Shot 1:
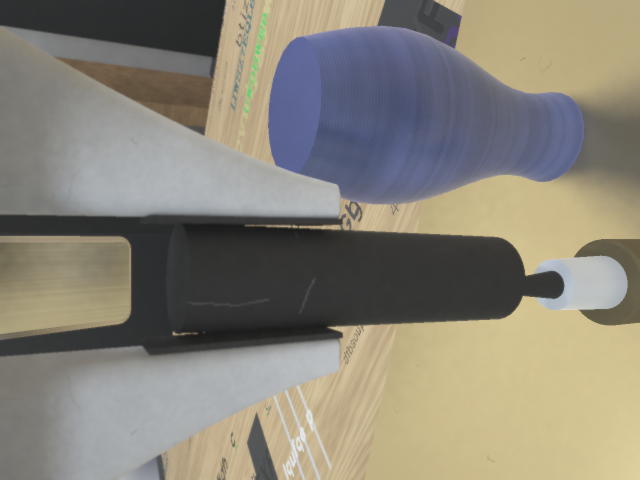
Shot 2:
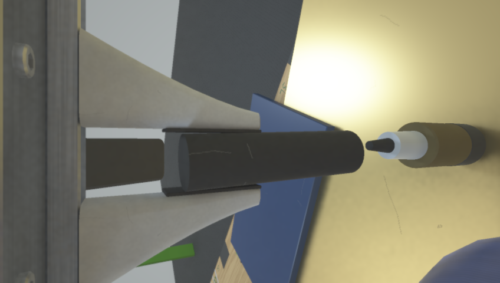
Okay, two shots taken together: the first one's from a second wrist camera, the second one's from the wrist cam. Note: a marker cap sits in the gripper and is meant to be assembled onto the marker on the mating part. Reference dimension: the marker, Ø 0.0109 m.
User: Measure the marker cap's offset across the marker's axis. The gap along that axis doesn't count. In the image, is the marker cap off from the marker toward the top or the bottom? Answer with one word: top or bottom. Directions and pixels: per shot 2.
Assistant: bottom
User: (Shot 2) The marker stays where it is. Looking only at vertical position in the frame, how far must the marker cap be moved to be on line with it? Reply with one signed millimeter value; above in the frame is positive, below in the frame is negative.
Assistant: +2 mm
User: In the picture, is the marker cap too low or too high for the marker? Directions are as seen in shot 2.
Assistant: It's too low in the picture.
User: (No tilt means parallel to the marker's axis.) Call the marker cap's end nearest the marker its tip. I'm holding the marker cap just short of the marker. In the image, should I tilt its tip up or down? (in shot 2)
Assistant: Down
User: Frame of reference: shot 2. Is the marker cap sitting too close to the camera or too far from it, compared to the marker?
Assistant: Too far
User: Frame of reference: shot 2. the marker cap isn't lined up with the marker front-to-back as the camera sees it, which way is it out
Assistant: back, away from the camera
